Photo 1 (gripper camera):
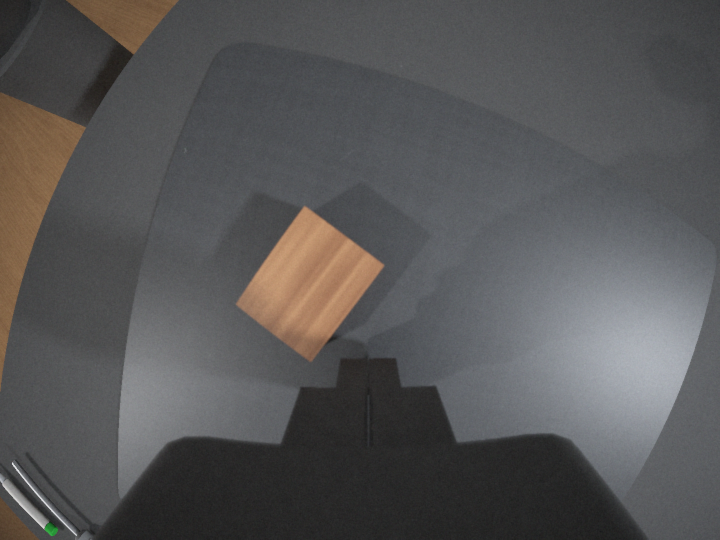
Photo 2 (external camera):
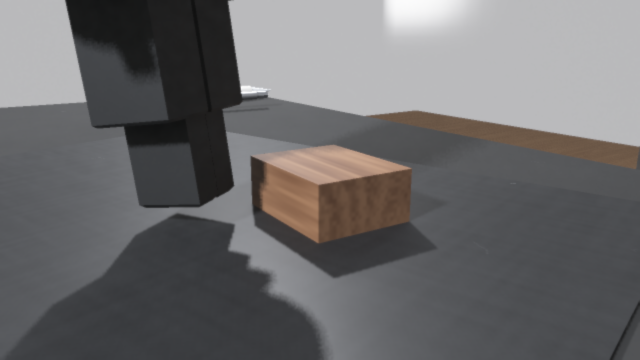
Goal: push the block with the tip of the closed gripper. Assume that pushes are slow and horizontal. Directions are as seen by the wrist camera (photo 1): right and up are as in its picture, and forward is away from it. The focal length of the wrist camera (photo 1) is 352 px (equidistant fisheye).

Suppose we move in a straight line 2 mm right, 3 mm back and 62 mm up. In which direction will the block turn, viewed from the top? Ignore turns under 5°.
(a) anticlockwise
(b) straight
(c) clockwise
a

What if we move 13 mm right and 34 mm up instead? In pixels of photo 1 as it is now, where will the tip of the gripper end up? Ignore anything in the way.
(401, 300)

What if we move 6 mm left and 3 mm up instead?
(354, 375)

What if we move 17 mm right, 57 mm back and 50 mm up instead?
(446, 253)
